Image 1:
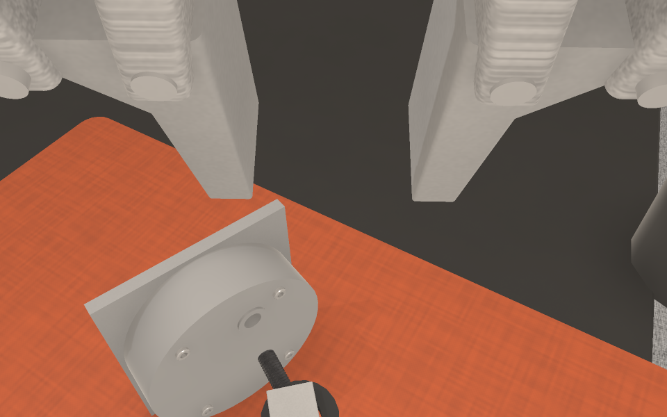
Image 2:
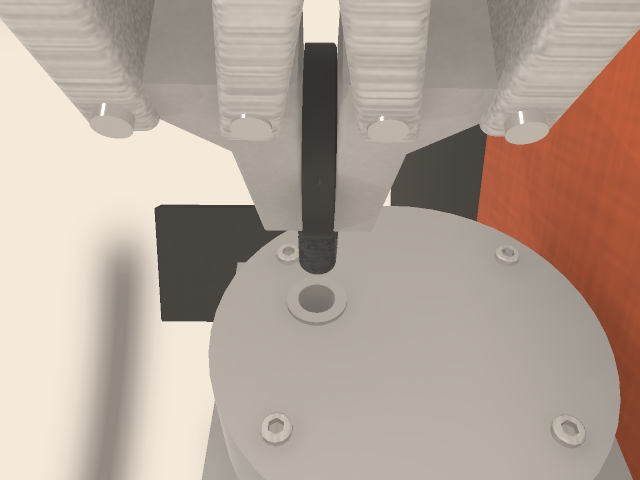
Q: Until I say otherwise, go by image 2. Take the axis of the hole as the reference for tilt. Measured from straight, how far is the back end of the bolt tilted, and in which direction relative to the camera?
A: 8°, toward the camera
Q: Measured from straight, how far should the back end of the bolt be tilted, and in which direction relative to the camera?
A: 8°, away from the camera
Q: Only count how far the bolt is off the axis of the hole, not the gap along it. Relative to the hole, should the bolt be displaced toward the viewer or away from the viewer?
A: Away from the viewer
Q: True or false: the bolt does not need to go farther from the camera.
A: False
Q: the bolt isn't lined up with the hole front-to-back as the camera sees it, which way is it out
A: forward, toward the camera
